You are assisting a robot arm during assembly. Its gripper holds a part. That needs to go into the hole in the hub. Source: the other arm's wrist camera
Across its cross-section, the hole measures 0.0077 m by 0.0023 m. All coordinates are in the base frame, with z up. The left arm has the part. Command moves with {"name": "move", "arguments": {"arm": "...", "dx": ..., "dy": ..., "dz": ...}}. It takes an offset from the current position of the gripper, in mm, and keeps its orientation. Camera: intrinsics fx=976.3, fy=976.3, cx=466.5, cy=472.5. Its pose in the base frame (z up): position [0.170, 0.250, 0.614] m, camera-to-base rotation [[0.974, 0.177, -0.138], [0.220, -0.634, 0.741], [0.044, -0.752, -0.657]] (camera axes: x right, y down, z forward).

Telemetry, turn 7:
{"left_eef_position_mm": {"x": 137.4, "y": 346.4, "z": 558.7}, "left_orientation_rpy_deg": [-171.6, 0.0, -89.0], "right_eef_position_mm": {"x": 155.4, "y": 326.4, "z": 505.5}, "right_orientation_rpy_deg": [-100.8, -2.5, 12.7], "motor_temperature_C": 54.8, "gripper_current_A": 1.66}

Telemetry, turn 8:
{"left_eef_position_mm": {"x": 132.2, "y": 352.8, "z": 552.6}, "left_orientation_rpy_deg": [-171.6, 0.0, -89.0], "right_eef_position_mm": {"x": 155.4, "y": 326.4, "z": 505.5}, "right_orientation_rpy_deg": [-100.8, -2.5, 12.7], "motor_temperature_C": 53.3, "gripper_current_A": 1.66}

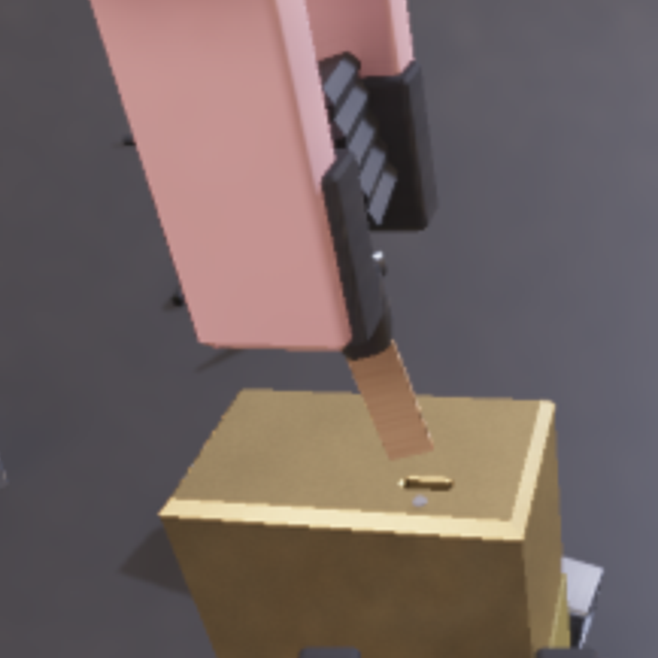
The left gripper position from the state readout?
{"x": 132.2, "y": 352.8, "z": 552.6}

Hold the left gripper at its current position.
{"name": "move", "arguments": {"arm": "left", "dx": 0.0, "dy": 0.0, "dz": 0.0}}
